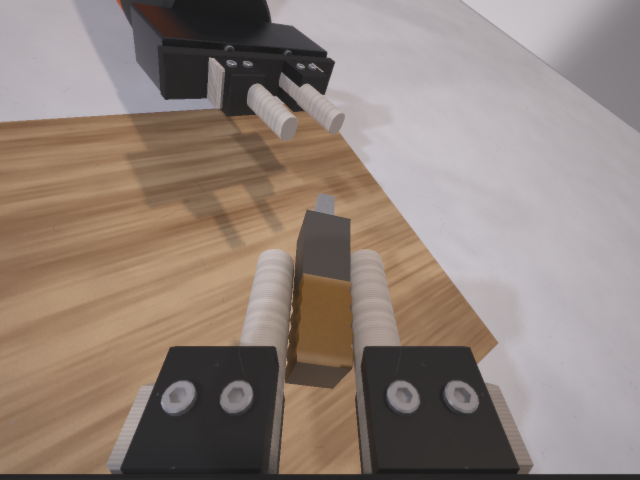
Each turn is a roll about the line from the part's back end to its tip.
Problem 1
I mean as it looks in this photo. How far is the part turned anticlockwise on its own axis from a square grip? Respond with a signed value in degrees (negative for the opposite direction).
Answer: -14.6
